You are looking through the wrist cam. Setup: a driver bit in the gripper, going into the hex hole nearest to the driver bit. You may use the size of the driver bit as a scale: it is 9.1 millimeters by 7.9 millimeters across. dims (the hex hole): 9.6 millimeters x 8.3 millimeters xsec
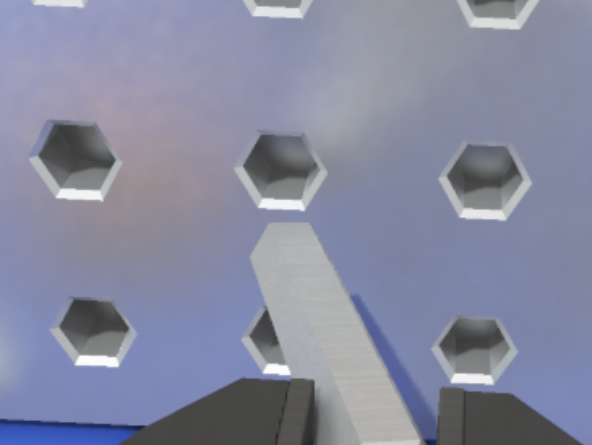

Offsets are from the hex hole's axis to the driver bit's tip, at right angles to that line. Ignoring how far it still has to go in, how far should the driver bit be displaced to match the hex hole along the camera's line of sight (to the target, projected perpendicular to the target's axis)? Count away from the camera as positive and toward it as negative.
-4 mm
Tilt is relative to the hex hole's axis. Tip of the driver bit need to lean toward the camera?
Yes
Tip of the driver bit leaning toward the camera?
No
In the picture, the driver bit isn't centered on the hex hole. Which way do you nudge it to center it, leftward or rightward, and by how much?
Leftward, 4 mm
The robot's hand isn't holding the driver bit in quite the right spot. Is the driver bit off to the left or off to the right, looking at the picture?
It's off to the right.
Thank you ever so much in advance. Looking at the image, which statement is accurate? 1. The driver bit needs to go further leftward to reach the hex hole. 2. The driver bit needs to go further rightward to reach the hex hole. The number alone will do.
1
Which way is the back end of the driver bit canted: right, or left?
It's canted right.
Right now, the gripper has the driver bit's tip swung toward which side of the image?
Left
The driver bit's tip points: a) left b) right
a
